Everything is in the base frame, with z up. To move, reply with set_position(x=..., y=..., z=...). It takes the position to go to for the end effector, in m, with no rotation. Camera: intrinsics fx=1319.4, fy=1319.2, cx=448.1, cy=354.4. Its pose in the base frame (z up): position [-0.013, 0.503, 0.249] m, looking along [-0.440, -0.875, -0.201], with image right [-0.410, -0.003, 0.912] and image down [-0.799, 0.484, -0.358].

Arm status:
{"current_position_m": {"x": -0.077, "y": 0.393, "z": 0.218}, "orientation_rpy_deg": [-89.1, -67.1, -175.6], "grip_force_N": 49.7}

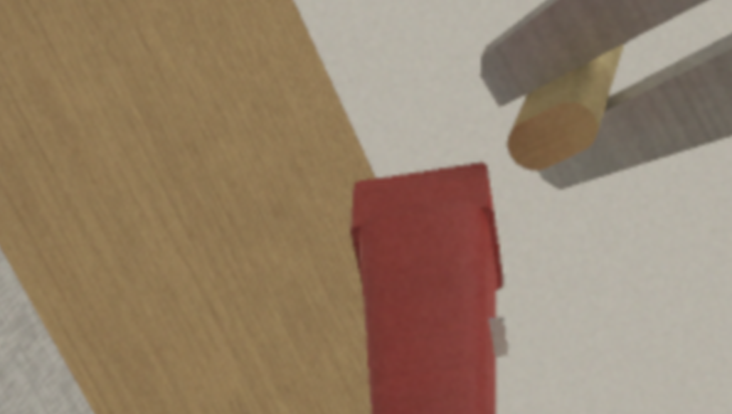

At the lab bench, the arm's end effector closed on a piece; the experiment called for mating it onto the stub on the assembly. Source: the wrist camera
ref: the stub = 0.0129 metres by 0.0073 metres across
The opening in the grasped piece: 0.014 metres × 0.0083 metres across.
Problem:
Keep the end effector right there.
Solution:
set_position(x=-0.077, y=0.393, z=0.218)
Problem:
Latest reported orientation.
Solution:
[-89.1, -67.1, -175.6]
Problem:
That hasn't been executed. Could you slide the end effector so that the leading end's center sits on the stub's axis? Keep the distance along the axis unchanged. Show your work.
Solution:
Now at {"x": -0.077, "y": 0.393, "z": 0.218}
Move by {"x": 0.000, "y": 0.004, "z": 0.016}
x: -0.077 + 0.000 = -0.077
y: 0.393 + 0.004 = 0.397
z: 0.218 + 0.016 = 0.234
Answer: set_position(x=-0.077, y=0.397, z=0.234)
